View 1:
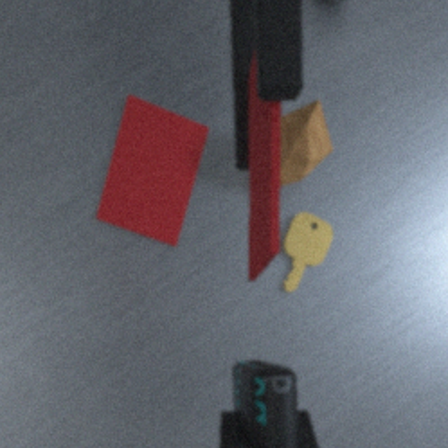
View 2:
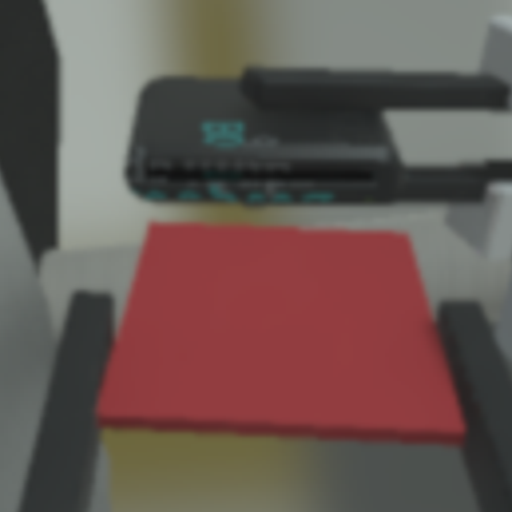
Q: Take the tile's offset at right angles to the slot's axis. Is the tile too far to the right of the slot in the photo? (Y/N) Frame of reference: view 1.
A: Y
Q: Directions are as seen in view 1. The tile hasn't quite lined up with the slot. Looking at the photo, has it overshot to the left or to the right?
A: It has overshot to the right.
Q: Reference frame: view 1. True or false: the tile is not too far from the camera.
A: True
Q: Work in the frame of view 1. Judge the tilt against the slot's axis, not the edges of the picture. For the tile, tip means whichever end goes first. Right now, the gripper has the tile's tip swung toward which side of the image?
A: Left
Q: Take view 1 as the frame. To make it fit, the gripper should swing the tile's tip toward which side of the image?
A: Right
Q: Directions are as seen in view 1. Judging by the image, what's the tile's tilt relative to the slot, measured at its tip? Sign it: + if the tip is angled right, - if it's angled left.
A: -2°
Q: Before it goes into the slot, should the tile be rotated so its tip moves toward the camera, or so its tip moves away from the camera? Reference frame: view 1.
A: It should be rotated so its tip moves away from the camera.
